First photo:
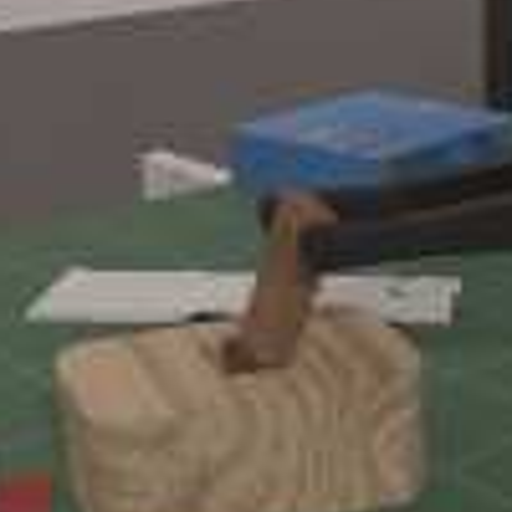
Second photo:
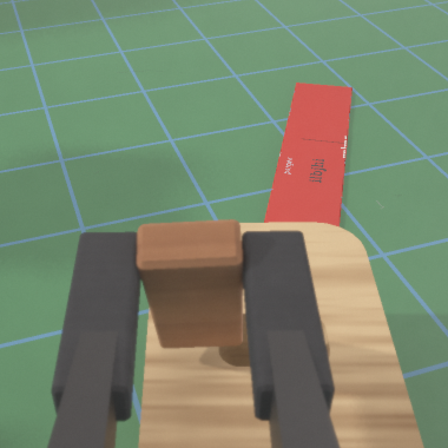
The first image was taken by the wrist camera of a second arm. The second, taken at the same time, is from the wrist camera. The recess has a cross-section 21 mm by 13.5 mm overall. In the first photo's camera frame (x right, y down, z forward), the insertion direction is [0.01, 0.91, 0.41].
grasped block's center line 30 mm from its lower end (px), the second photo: (190, 251)
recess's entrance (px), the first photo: (236, 355)
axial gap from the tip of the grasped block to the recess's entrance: 5.0 mm
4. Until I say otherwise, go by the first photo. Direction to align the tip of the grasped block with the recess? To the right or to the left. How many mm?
left, 5.7 mm
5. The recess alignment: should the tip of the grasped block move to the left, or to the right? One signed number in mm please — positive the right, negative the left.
-5.7
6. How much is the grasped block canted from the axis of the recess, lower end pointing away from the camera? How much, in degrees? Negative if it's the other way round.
-3
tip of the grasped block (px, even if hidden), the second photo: (200, 329)
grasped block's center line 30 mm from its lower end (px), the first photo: (306, 216)
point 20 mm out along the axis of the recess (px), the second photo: (279, 261)
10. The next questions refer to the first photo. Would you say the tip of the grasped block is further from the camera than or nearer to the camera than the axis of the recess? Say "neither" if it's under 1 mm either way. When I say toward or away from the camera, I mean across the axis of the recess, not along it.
nearer
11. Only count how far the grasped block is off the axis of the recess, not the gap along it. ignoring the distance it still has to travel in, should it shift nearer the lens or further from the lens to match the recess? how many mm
further from the lens, 12.8 mm
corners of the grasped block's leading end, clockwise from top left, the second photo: (165, 316), (236, 313), (237, 342), (165, 345)
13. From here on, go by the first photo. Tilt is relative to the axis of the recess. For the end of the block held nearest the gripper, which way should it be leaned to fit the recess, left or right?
left
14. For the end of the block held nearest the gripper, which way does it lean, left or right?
right
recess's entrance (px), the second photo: (273, 339)
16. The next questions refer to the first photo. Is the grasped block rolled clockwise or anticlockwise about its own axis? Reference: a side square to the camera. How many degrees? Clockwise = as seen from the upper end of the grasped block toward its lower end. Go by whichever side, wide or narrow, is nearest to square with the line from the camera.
Hard to tell from this view: probably between 3 degrees clockwise and 29 degrees anticlockwise. A closer look or another angle would help.
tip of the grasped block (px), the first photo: (263, 353)
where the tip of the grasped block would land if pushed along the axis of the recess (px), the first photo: (265, 376)
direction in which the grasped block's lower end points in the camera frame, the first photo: [-0.32, 0.90, 0.29]
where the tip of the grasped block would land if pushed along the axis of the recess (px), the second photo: (201, 347)
